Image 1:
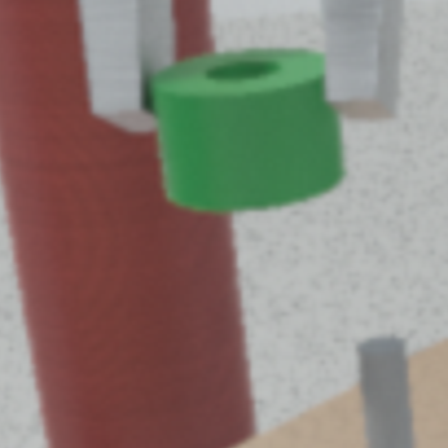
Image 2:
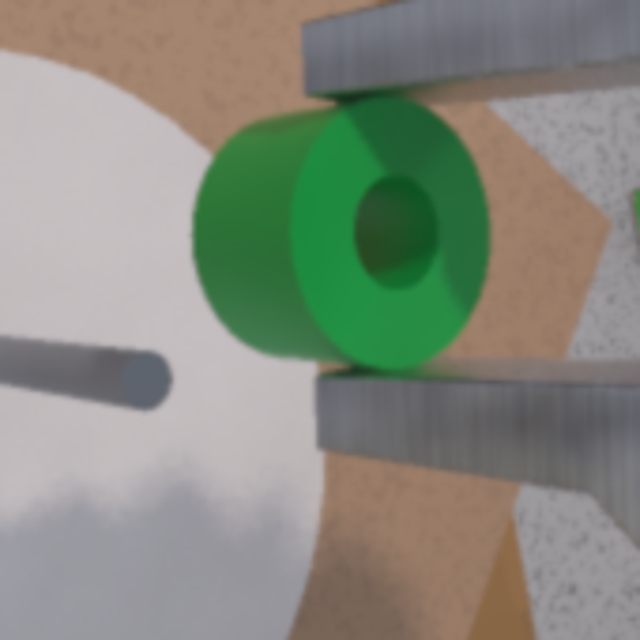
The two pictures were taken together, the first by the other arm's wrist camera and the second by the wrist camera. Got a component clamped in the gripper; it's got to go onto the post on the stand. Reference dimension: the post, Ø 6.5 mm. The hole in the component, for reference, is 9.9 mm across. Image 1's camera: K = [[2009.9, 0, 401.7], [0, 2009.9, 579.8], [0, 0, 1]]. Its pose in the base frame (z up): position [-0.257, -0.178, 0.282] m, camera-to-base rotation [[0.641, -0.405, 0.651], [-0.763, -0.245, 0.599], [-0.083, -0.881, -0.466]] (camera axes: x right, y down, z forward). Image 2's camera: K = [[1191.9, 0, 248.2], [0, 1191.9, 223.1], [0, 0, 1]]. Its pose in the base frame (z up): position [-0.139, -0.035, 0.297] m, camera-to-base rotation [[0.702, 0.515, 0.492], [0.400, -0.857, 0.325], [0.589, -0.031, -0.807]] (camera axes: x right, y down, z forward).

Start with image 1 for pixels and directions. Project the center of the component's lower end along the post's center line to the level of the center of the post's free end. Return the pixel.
(275, 337)
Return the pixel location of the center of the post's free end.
(381, 345)
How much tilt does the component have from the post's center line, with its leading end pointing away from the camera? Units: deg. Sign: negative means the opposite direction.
0
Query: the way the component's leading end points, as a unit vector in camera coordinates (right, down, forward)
[0.08, 0.88, 0.47]
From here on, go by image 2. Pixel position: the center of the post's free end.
(147, 380)
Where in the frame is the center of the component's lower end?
(291, 236)
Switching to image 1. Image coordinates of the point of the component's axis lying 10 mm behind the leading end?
(247, 107)
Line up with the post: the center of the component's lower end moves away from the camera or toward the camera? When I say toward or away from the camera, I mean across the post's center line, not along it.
toward
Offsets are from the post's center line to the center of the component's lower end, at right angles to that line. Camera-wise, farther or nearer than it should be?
Farther
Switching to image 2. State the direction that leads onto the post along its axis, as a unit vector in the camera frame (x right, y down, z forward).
[-0.59, 0.03, 0.81]
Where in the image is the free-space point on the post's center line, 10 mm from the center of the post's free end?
(198, 388)
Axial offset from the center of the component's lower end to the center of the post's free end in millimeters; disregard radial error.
20.9 mm
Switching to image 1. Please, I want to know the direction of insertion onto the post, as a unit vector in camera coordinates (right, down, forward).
[0.08, 0.88, 0.47]
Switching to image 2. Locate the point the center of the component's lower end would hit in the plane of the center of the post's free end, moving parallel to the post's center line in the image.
(172, 240)
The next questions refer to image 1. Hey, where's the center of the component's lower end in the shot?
(256, 184)
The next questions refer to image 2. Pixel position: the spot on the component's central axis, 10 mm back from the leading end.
(361, 233)
